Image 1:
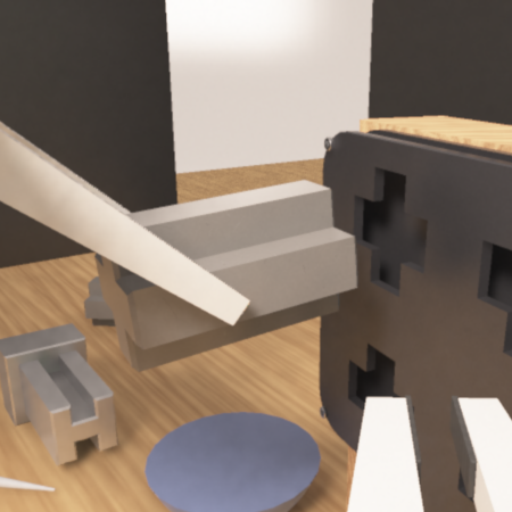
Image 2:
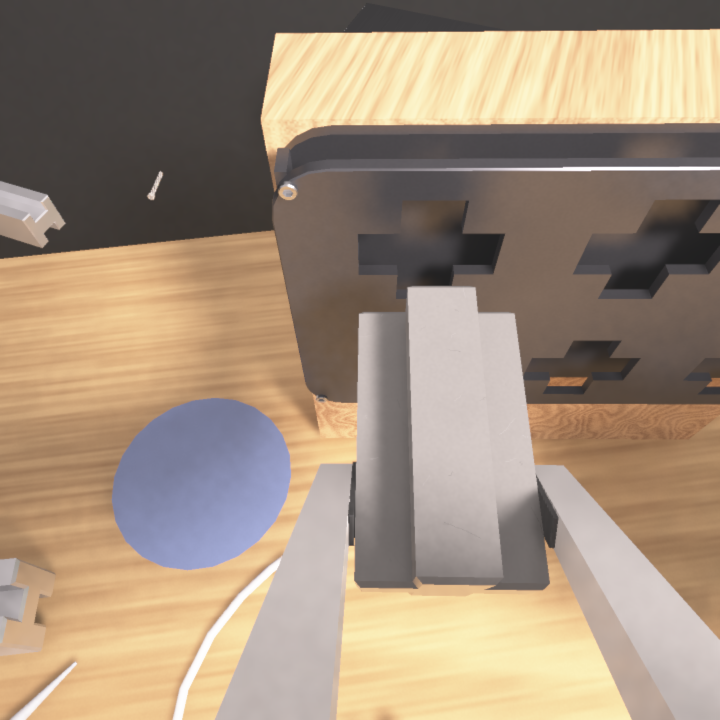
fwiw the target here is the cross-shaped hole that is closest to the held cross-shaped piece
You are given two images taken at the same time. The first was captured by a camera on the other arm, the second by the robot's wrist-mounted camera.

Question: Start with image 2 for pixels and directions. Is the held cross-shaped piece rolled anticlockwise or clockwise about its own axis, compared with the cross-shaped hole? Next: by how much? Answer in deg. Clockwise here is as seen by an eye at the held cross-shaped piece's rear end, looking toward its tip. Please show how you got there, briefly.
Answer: Across its tip, its midline runs from [364, 325] to [502, 325]
Matched to the cross-shaped hole, that would run from [364, 324] to [502, 325]
So it's rolled about 1° anticlockwise
=> 1° anticlockwise
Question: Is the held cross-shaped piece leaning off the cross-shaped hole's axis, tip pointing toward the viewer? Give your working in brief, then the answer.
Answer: If it were straight, the held cross-shaped piece would be seen about 55° from end-on
It's seen about 60° from end-on
Its rear end leans 60 - 55 = 5° away from the viewer, so its tip points toward the viewer
=> yes
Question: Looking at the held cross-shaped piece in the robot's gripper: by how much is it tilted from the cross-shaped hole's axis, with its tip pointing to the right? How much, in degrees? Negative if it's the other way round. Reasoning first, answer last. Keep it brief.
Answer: Tip at [433, 325]
50 mm back along its center line: [444, 529]
If it were straight, that would be at [447, 525]
The difference has a component of 4.4 px to the left
At about 4.87 px/mm, that's 4.4 / 4.87 = 0.9 mm
Its rear end leans asin(0.9 / 50) = 1° that way, so its tip points to the right
=> 1
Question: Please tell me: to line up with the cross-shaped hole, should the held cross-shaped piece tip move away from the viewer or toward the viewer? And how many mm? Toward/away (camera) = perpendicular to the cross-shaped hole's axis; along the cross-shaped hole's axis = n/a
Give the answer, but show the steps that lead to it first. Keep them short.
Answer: Image 2: tip at [433, 325], cross-shaped hole at [428, 255]
Image 1: tip at [325, 244], cross-shaped hole at [387, 231]
Let g be the gap along the axis, d the offset away from image 2's camera, and s the offset to the right in image 2
s ≈ -0.1 mm
In image 2 it looks 17.4 mm out along the axis: 0.74 g + 0.67 d = 17.4
In image 1 it looks 1.1 mm across the axis (down is positive): 0.98 d + 0.18 s = 1.1
Solving: g = 22.5 mm, d = 1.1 mm
=> 1.1 mm toward
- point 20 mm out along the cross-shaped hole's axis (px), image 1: [332, 239]
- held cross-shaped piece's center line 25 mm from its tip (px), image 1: [248, 264]
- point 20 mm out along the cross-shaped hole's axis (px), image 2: [432, 314]
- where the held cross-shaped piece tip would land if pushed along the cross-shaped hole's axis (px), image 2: [428, 258]
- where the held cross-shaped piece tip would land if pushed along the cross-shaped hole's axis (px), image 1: [387, 235]
